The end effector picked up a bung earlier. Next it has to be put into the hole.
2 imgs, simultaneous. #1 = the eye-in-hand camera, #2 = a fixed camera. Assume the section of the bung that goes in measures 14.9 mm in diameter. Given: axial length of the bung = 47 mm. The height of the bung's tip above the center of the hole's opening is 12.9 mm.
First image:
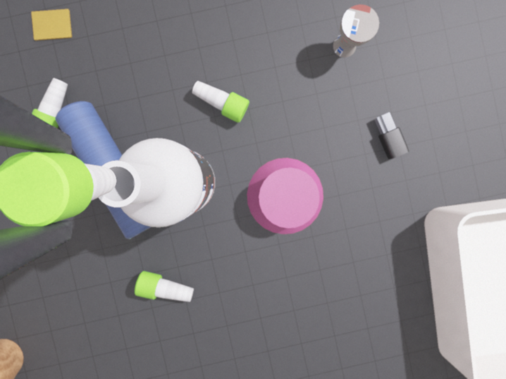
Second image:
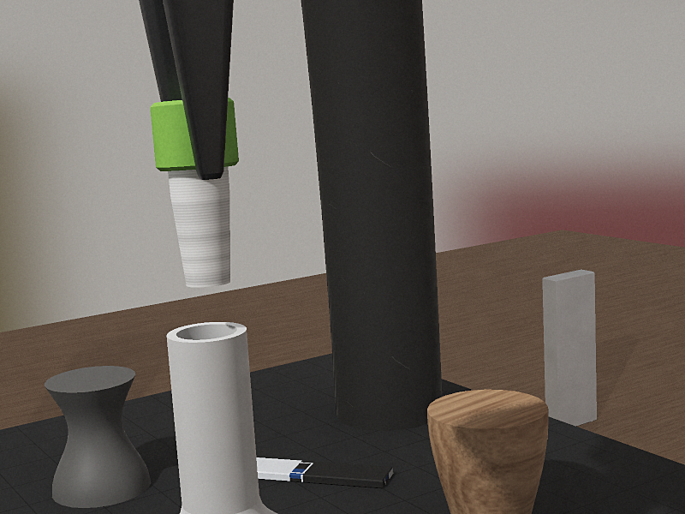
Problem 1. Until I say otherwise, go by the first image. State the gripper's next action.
Swing the bung's rear end 3° up in the image, pivoting on its tip. Move the bung 1.6 mm down in the image and 1.1 mm closer to the camera. Then push it straight in.
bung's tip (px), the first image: x=102, y=180
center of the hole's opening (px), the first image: x=117, y=183
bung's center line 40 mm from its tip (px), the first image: x=43, y=188
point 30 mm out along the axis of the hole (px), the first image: x=85, y=184
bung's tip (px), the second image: x=208, y=283
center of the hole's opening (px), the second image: x=206, y=331
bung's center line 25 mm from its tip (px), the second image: x=199, y=186
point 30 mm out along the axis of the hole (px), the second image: x=197, y=217
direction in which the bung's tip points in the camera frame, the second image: [0.07, 0.99, 0.13]
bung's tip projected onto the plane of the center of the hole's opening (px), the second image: x=212, y=332
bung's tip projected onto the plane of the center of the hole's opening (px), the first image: x=114, y=180
